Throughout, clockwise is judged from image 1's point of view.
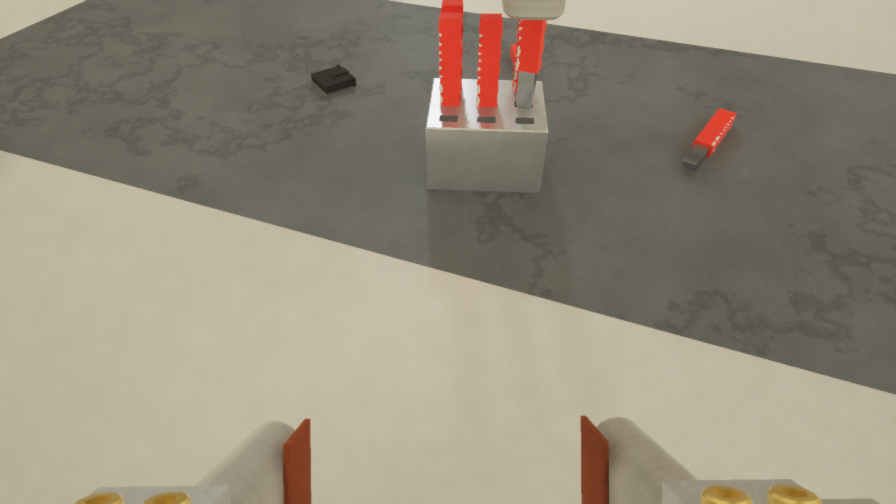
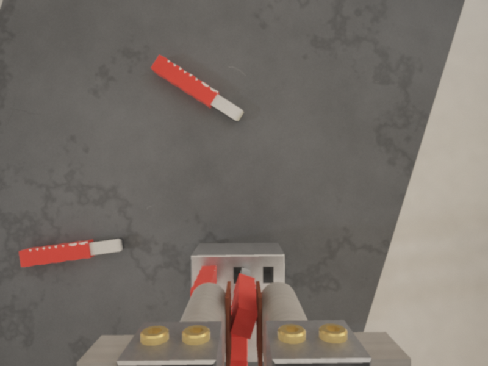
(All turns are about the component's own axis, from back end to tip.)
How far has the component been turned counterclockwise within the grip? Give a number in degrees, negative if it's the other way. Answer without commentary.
-18
